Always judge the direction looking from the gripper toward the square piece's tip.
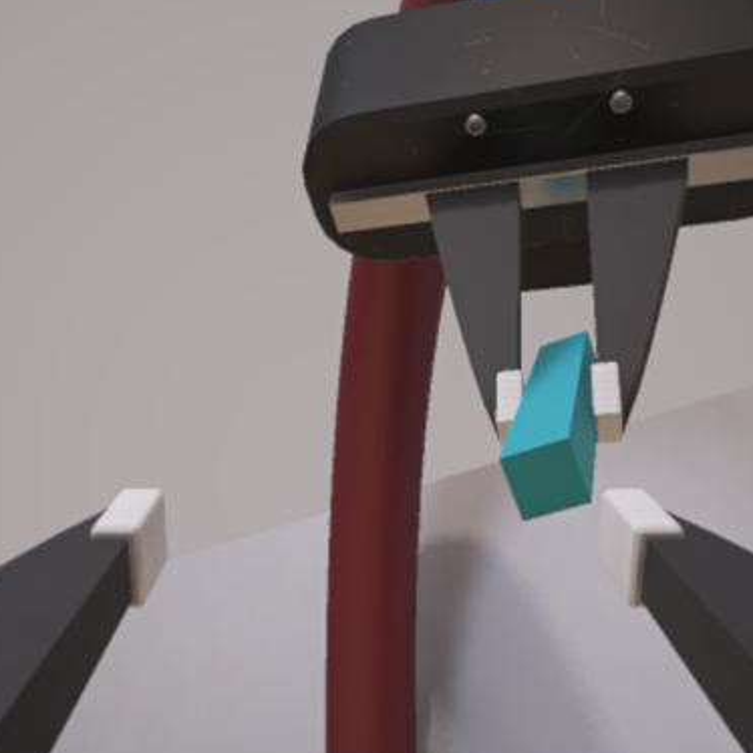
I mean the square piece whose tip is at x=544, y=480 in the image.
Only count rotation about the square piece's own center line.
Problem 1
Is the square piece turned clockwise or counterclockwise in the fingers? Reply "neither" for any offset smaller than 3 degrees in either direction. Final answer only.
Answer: Clockwise

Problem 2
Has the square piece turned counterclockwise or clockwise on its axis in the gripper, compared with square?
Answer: Clockwise

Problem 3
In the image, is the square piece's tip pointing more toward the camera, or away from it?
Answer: Toward
